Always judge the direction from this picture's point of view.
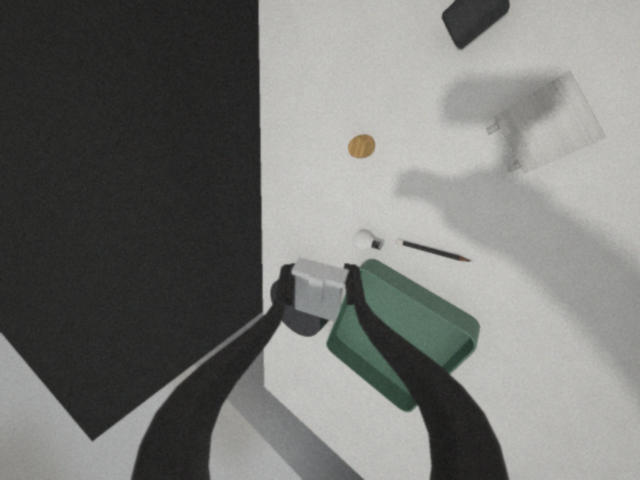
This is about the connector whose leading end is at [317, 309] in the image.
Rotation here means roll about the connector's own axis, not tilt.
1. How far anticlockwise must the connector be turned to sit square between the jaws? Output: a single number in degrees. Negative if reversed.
18
